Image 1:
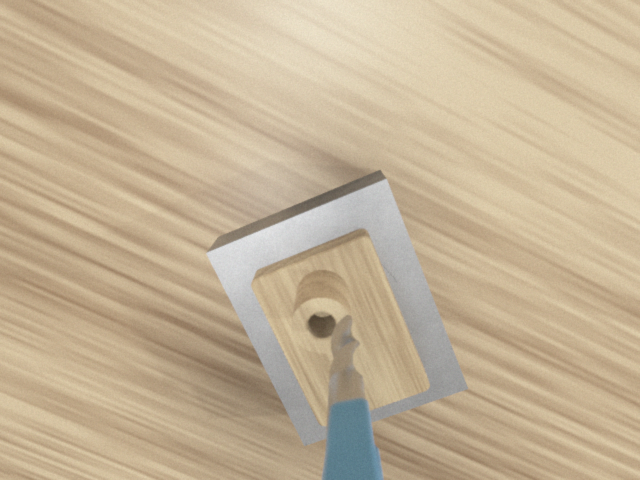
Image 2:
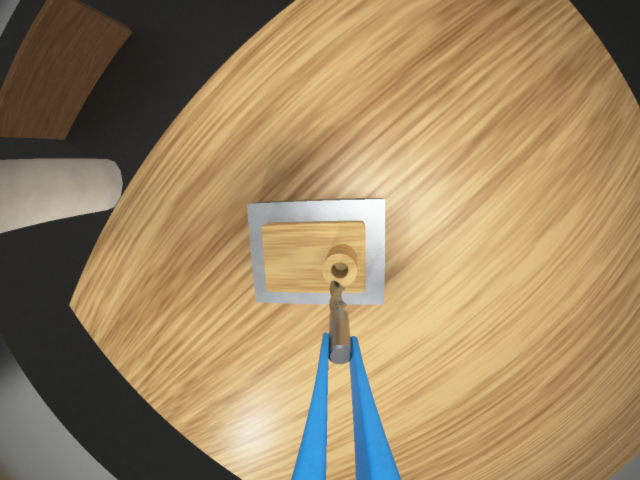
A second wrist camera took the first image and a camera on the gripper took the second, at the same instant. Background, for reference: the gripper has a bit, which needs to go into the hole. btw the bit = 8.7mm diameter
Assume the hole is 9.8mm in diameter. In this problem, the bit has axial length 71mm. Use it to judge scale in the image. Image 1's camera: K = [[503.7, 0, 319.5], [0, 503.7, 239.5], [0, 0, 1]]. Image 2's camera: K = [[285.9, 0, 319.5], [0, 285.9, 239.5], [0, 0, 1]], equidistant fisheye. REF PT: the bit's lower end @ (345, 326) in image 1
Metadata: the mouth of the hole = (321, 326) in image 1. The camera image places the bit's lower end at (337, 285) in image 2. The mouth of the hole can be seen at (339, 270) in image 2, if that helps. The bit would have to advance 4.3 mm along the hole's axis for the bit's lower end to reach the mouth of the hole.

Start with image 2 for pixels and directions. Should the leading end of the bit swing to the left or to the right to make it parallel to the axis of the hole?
Right
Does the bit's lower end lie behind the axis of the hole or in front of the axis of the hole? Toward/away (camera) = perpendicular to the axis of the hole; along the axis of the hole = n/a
Behind
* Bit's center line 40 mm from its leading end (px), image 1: (346, 386)
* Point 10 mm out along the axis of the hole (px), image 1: (321, 340)
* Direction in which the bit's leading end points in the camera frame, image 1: [0.04, -0.20, 0.98]
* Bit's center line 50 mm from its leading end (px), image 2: (339, 327)
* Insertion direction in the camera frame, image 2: [0.13, -0.19, 0.97]
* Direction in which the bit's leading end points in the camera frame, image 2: [0.04, -0.20, 0.98]
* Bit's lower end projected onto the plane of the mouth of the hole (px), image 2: (337, 283)
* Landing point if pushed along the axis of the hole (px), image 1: (344, 321)
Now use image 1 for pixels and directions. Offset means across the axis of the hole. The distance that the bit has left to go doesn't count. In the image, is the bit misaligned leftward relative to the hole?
No
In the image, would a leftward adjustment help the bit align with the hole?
Yes
